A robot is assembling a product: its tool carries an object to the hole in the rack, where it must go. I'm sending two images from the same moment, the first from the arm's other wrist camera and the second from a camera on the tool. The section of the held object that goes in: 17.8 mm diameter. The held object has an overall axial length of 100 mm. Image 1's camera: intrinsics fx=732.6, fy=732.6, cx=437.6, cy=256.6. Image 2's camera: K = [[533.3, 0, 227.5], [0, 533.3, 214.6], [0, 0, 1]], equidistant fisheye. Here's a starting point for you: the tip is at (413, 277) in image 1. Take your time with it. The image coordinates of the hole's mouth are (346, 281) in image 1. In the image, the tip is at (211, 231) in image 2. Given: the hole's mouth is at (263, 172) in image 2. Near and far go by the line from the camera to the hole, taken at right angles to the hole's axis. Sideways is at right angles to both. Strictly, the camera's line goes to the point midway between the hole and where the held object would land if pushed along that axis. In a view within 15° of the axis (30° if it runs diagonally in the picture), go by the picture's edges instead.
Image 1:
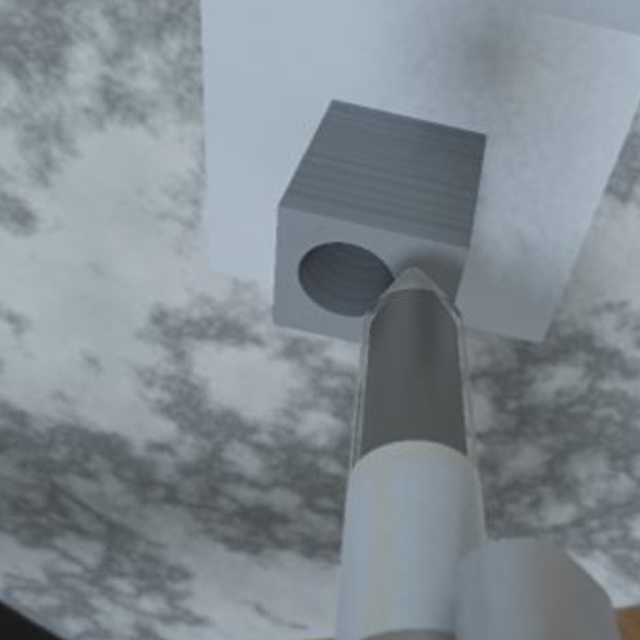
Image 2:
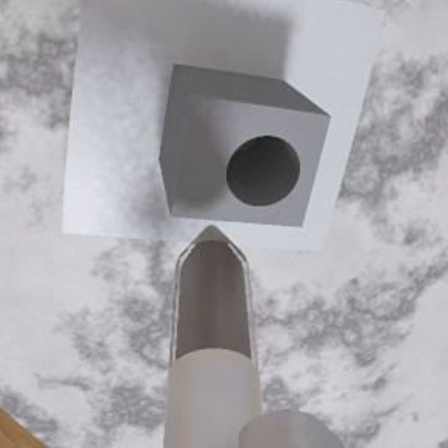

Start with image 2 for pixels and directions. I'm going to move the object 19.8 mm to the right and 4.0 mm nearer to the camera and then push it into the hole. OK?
No. Tilt the object's back end 11° to the right and 2° nearer to the camera, pivoting on its tip. Then make that move, and slide it straight in.
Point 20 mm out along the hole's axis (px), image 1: (323, 349)
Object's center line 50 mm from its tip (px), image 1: (414, 489)
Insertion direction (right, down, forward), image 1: [0.13, -0.63, 0.76]
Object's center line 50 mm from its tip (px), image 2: (213, 381)
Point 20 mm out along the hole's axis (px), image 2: (284, 202)
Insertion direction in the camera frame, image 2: [-0.19, -0.45, 0.87]
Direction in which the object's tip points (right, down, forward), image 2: [-0.03, -0.55, 0.84]
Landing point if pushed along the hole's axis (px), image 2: (205, 214)
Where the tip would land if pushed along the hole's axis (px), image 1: (421, 244)

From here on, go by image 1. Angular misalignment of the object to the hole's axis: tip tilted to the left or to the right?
Left

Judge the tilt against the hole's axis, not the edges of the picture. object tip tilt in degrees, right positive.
-7
